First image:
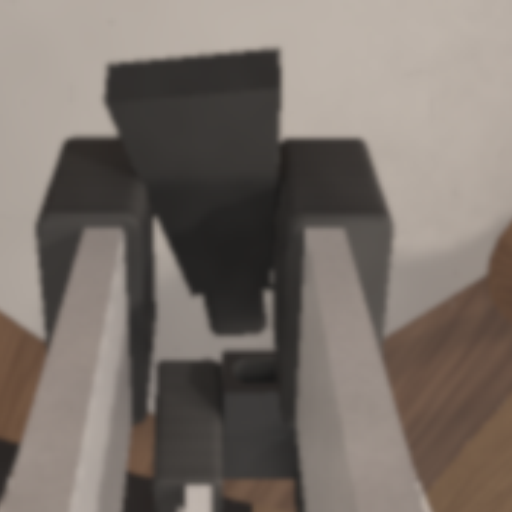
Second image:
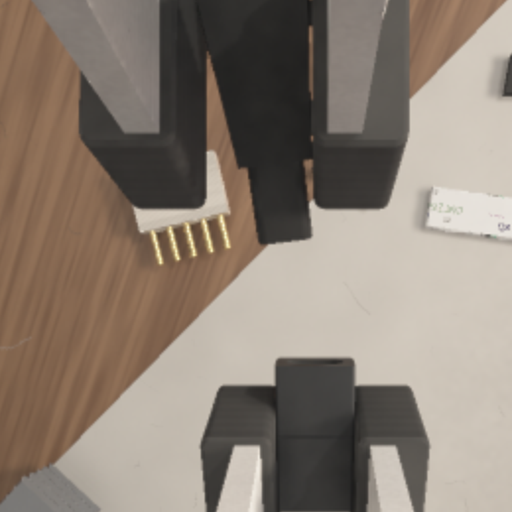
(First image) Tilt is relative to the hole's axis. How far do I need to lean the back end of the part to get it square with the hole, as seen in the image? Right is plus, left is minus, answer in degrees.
6°
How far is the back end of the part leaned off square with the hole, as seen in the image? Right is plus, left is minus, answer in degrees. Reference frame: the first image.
-6°
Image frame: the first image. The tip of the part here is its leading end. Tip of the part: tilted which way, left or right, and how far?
6° to the right
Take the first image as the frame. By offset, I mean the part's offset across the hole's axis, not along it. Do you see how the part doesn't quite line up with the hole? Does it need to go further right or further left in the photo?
It needs to go further right.
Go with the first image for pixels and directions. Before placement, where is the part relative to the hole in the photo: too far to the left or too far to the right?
It's too far to the left.
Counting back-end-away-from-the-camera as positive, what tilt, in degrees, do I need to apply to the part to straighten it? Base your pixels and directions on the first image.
9 degrees
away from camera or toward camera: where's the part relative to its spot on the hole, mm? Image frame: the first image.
toward camera, 7 mm
